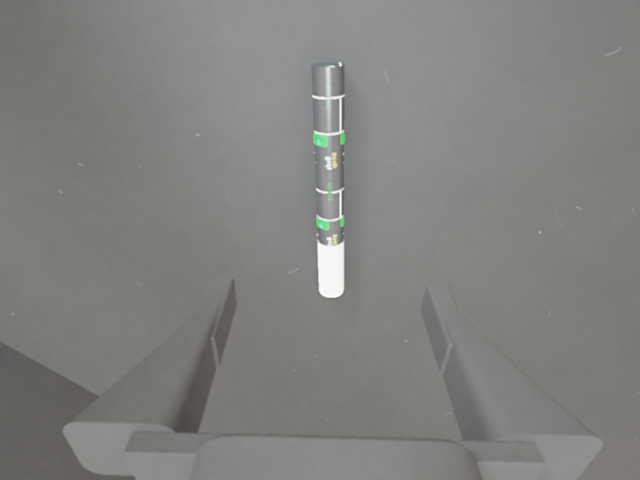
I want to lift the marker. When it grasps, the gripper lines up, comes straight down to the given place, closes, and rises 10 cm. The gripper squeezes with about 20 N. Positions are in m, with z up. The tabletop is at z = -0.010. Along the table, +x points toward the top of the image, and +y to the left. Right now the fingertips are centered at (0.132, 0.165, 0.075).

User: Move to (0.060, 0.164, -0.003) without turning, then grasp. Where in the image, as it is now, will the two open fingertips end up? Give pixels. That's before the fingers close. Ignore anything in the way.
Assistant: (270, 298) and (383, 301)

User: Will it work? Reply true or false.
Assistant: false
